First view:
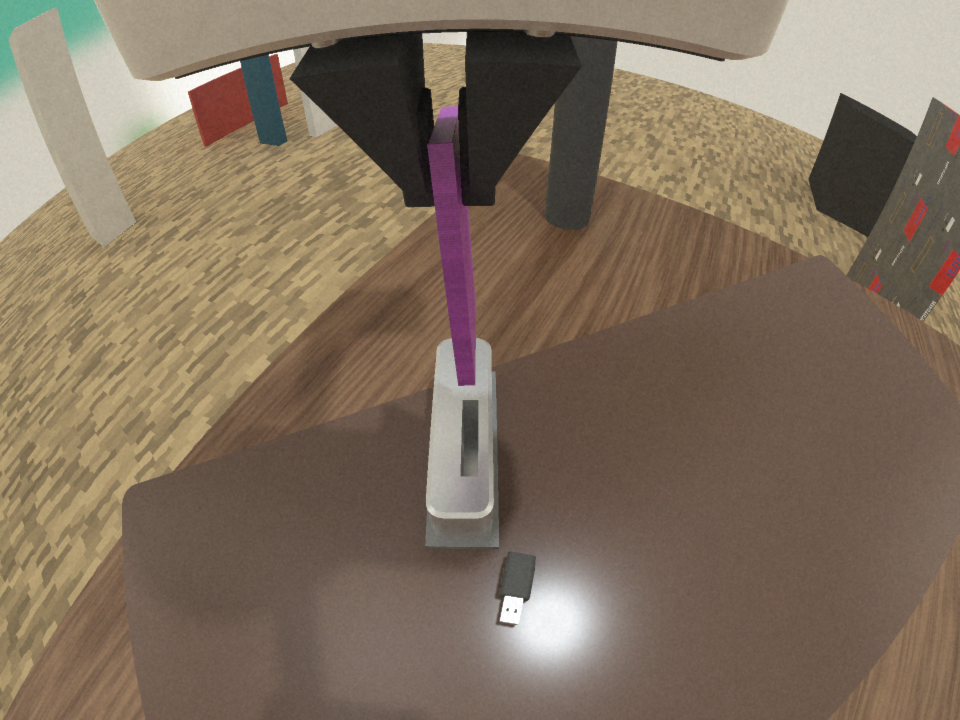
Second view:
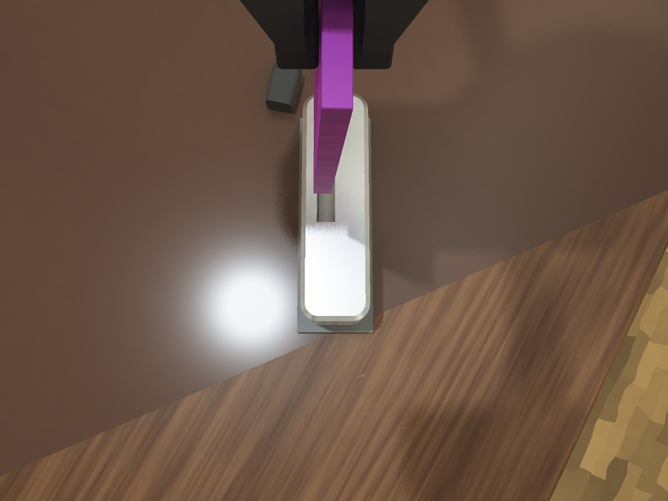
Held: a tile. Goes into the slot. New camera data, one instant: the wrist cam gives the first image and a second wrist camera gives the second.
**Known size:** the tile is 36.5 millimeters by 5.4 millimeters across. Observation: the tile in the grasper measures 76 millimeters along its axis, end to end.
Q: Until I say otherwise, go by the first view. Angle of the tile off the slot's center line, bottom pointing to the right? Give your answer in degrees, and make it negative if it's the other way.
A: 3
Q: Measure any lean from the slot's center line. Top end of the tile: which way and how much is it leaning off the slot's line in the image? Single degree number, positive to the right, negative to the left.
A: -3°
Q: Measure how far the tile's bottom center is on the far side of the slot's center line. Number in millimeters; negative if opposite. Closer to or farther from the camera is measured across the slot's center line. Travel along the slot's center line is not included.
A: 4.6
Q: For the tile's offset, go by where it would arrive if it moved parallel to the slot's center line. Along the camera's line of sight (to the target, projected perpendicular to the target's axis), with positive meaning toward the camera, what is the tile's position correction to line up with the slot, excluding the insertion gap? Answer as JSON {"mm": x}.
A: {"mm": 4.6}
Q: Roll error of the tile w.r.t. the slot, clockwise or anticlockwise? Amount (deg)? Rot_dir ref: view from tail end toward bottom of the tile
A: 0°
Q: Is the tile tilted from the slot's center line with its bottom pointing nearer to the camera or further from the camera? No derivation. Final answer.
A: Nearer
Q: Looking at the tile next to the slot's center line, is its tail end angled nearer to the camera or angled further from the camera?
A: Further
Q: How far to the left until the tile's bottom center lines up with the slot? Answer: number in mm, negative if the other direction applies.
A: 0.5
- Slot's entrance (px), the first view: (469, 436)
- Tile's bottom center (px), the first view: (468, 345)
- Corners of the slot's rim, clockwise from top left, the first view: (462, 399), (478, 399), (478, 476), (460, 476)
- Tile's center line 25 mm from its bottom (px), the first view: (462, 286)
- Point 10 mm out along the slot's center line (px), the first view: (469, 424)
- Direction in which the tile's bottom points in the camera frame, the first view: [0.06, 0.70, 0.71]
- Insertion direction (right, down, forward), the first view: [0.00, 0.63, 0.78]
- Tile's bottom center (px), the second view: (322, 135)
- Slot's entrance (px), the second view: (326, 176)
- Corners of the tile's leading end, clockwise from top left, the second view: (314, 77), (331, 78), (330, 193), (313, 193)
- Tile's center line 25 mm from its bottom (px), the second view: (325, 107)
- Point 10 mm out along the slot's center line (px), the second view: (325, 168)
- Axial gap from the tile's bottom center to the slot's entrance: 54.5 mm
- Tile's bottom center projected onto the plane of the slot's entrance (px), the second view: (325, 186)
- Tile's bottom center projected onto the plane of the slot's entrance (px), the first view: (470, 427)
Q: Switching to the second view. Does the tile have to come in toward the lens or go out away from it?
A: out
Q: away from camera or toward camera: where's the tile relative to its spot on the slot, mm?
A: toward camera, 4.6 mm
